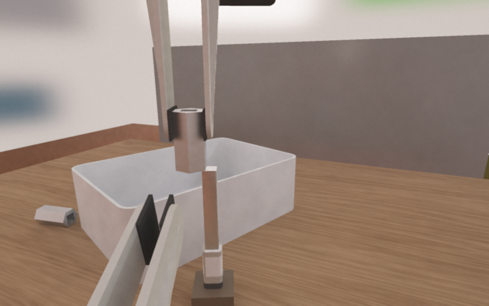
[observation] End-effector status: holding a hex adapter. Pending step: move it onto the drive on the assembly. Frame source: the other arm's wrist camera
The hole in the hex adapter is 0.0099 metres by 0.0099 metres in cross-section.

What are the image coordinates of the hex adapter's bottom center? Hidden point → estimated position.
(191, 168)
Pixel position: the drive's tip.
(209, 168)
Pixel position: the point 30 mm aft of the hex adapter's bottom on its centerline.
(189, 122)
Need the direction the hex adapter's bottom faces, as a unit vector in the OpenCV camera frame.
[0.00, 0.96, 0.28]
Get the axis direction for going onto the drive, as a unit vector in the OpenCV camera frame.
[0.00, 0.96, 0.27]
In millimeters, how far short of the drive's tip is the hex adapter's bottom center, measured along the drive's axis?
1.5 mm
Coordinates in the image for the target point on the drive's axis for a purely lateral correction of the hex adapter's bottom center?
(209, 166)
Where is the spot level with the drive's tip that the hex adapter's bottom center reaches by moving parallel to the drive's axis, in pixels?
(191, 170)
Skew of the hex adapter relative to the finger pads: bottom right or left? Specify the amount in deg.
0°
